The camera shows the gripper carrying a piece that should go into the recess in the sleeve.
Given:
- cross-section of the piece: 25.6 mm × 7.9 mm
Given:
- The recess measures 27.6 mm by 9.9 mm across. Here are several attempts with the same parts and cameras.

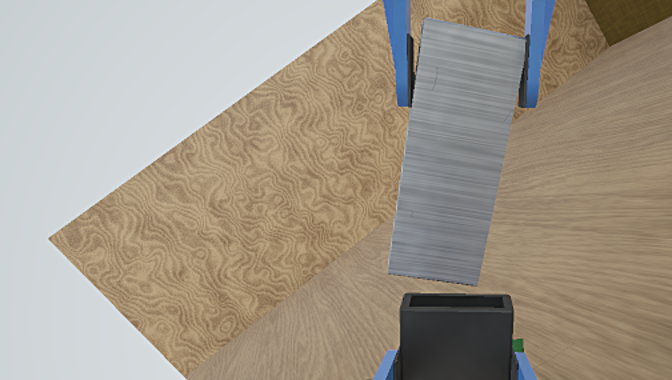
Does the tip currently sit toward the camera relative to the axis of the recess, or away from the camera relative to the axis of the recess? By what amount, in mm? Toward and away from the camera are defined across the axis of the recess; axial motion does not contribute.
2.6 mm toward

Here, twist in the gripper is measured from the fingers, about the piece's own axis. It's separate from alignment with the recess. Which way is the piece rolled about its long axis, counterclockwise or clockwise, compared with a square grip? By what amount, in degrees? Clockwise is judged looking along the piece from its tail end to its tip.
7° counterclockwise

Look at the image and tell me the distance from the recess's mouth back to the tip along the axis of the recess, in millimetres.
8.5

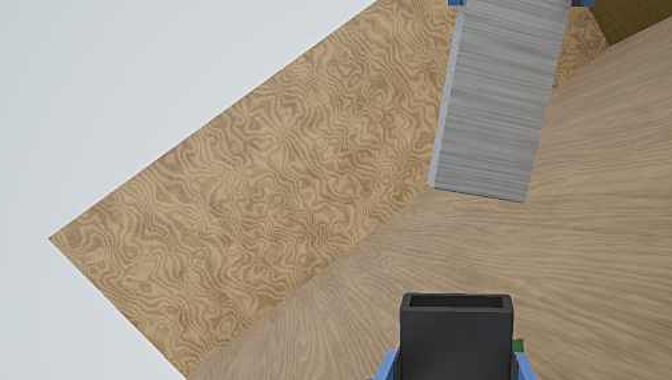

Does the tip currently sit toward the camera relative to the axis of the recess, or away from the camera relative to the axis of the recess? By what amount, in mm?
3.6 mm toward

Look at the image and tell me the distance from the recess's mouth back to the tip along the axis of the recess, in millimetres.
32.1

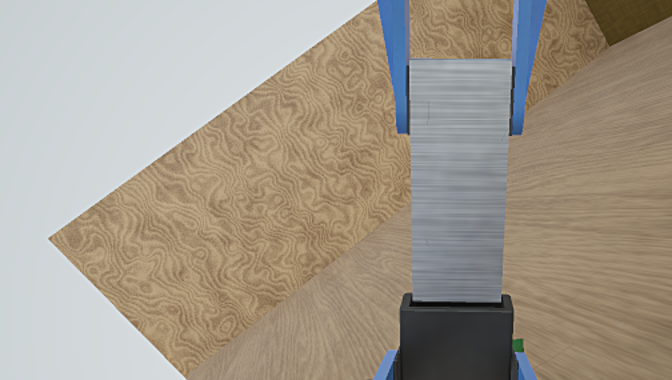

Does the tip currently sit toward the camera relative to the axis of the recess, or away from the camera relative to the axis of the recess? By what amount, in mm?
0.0 mm

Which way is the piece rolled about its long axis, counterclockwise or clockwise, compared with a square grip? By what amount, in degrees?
0°

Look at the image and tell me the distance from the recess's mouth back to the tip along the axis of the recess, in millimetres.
0.9

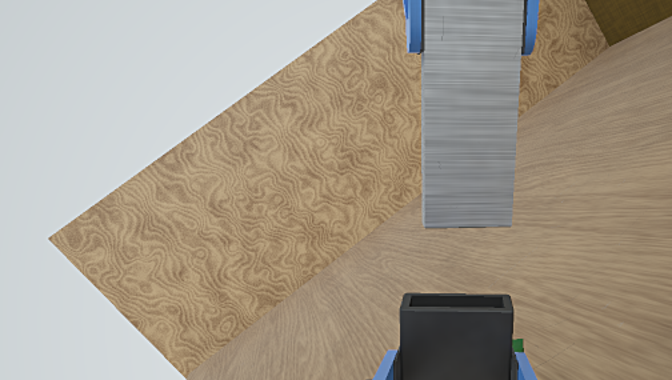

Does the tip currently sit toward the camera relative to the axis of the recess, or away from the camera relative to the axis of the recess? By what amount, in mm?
7.9 mm away

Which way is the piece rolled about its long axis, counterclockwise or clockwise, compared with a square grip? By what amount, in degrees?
0°

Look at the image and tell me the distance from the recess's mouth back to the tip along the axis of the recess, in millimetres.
21.1

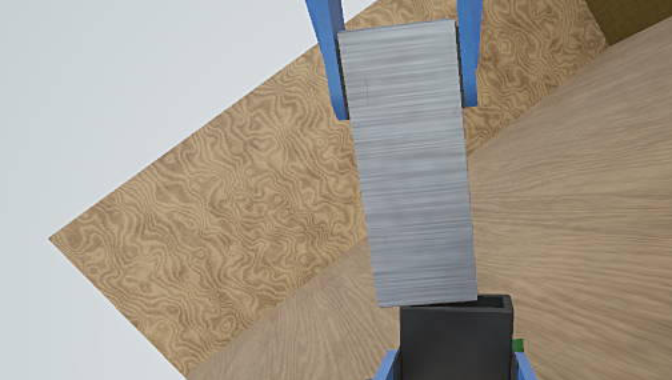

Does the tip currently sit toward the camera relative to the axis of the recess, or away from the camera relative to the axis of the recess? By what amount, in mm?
18.2 mm toward

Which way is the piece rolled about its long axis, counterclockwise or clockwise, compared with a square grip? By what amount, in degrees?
0°

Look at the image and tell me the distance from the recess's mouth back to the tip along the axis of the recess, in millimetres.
6.9

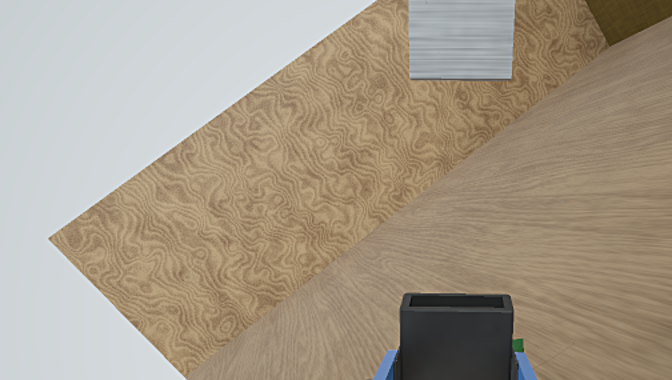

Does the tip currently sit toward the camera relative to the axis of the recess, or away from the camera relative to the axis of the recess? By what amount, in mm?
0.3 mm away

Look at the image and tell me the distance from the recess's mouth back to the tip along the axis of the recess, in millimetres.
60.4

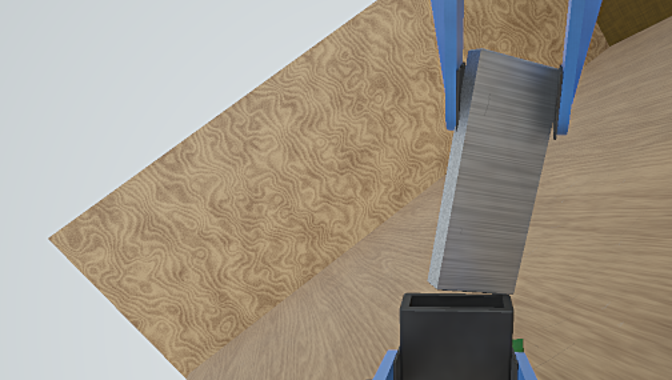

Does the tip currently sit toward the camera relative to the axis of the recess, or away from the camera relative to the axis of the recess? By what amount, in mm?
4.6 mm away

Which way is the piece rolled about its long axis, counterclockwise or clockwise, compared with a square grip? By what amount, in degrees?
30° counterclockwise

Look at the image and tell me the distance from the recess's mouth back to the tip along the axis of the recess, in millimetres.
2.4

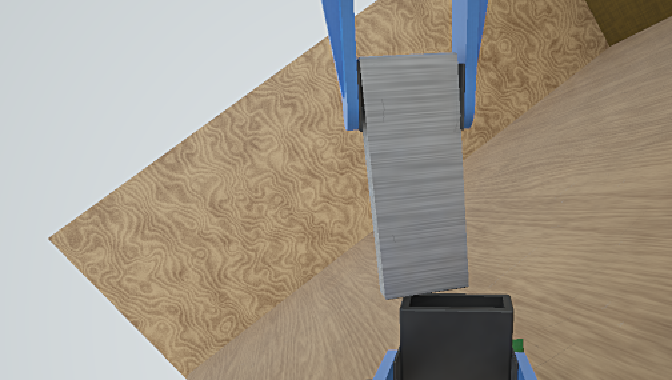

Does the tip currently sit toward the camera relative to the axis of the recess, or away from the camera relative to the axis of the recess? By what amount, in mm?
3.9 mm away

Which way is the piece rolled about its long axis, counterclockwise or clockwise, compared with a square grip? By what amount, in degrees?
2° counterclockwise

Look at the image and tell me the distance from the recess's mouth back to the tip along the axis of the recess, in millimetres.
2.1
